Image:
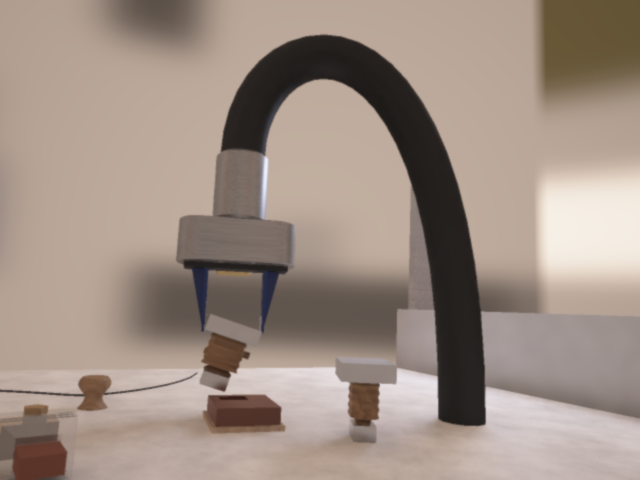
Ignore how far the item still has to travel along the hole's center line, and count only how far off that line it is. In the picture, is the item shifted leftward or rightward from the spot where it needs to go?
It's shifted leftward.
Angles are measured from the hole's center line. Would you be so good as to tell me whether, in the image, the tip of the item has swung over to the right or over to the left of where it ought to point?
It has swung 16° over to the left.
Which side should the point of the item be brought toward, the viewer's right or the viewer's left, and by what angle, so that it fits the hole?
The viewer's right, 16°
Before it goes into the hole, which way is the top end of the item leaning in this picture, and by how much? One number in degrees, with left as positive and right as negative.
-16°
